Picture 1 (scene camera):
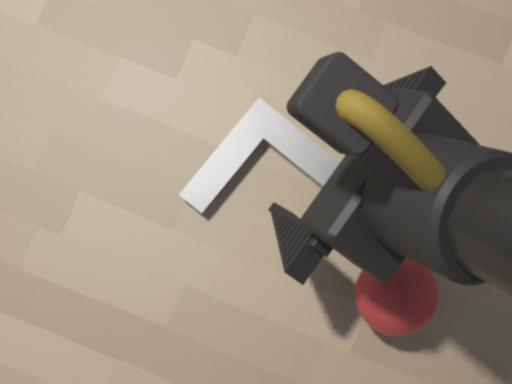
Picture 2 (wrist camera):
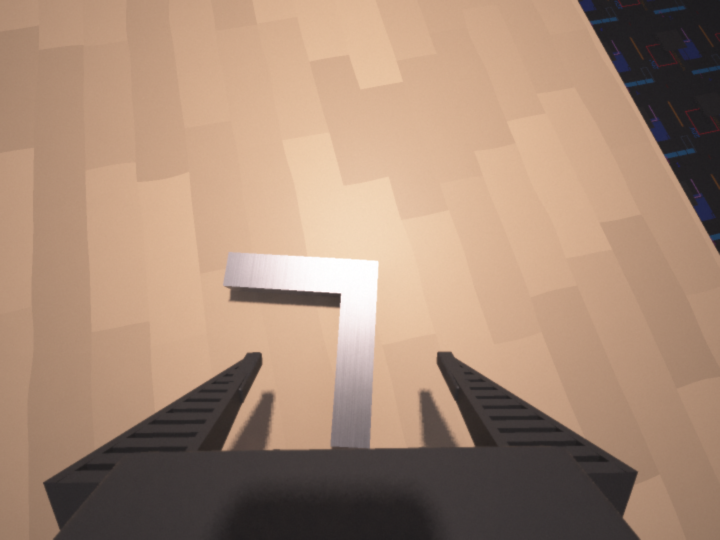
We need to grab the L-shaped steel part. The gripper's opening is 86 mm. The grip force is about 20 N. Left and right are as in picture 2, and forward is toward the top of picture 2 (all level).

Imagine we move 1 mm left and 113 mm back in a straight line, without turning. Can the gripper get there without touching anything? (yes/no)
no
